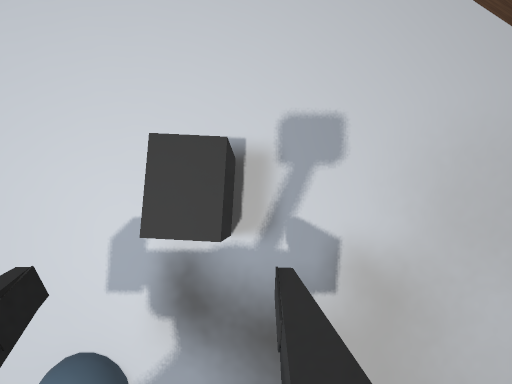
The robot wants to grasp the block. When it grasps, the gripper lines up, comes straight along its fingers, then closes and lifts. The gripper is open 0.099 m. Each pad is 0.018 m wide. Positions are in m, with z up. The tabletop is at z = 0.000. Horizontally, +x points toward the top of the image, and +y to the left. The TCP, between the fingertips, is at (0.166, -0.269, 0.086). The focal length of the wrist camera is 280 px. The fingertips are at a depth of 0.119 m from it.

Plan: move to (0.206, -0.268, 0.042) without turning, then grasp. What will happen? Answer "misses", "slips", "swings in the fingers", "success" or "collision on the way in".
success

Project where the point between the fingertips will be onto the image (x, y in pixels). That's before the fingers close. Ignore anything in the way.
(184, 195)
